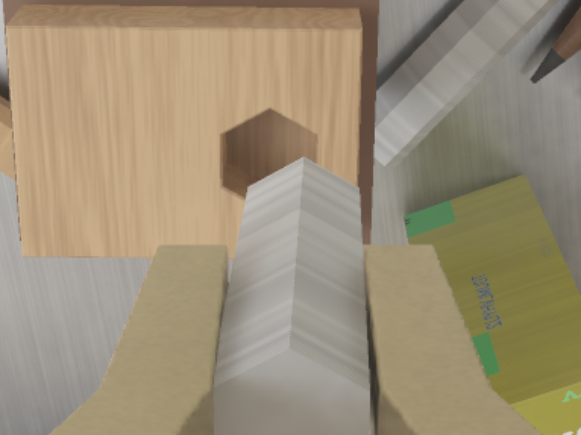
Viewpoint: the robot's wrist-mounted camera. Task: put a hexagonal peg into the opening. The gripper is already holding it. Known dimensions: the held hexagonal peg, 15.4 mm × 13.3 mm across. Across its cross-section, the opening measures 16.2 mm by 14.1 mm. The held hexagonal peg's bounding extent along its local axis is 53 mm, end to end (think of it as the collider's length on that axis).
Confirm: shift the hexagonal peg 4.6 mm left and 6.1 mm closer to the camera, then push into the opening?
Not yet. That move goes the wrong way. Swing the hexagonal peg's back end 2 deg farther from the camera, pivoting on its tip. Move the hexagonal peg 4.6 mm left and 6.1 mm farther from the camera. Then push it straight in.

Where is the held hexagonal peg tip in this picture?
x=303, y=217

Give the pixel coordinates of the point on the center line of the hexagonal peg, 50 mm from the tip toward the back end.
x=290, y=415

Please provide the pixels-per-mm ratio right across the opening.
6.8

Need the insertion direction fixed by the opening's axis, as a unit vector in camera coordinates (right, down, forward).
[0.00, -0.38, 0.92]

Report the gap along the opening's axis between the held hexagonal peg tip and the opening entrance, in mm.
37.3 mm

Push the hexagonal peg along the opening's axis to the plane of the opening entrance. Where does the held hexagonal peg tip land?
x=302, y=122
